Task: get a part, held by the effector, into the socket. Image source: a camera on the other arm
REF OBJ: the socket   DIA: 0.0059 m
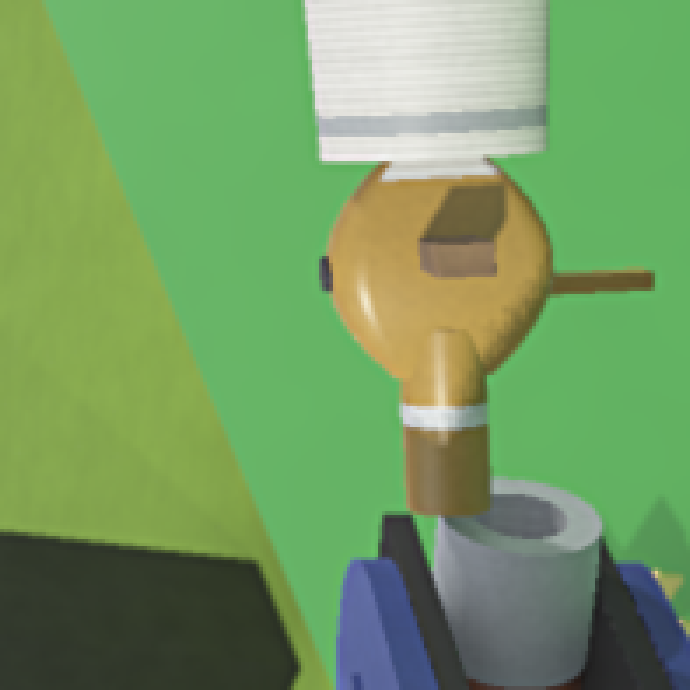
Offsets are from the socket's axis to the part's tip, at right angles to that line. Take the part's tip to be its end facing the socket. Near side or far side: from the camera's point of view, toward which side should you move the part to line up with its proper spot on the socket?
Far side
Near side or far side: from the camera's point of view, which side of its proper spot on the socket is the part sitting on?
Near side
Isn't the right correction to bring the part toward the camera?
No
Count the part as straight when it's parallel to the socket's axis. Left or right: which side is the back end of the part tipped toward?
Left
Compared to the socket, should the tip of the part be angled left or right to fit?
Left.
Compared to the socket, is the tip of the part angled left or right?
Right.
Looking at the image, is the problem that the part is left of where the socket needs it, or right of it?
It's left of it.
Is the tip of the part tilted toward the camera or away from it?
toward
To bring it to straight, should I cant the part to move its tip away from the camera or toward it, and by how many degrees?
Tip away from the camera, 15°
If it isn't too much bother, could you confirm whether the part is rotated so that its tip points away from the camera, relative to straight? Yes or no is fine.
No
